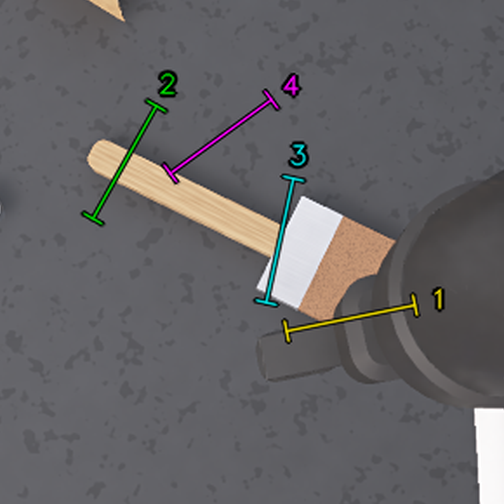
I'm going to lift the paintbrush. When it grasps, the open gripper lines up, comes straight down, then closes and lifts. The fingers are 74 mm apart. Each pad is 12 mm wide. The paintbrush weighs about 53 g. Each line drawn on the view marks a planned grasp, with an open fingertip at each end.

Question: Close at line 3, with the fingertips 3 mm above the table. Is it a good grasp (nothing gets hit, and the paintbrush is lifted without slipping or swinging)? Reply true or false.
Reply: true
